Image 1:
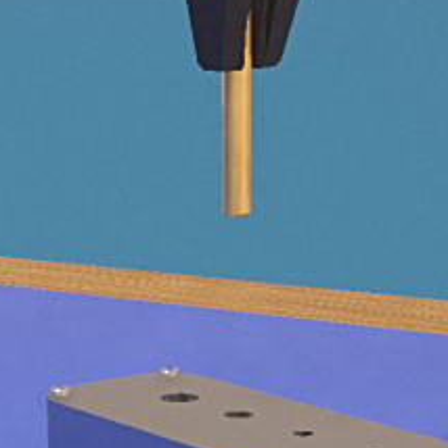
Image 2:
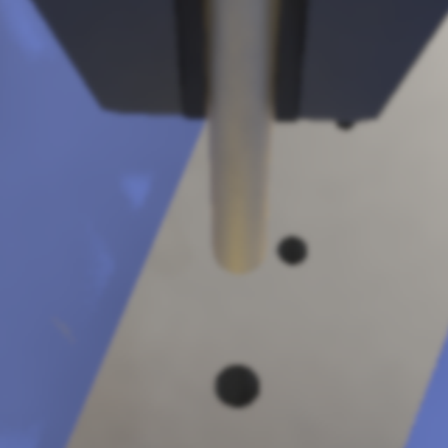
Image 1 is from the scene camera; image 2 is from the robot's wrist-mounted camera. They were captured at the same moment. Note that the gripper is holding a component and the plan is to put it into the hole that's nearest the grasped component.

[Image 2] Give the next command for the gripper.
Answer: It's lined up and straight, so slide it straight in.
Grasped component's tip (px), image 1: [236, 215]
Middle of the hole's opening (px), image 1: [238, 414]
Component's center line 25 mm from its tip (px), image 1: [236, 96]
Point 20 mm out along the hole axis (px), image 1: [238, 325]
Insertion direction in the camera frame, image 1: [0.03, 0.97, 0.24]
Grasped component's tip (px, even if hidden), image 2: [239, 251]
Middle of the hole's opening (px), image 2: [237, 386]
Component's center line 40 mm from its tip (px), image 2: [240, 48]
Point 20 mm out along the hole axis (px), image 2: [237, 331]
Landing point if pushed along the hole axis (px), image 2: [238, 387]
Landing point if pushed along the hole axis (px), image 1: [237, 414]
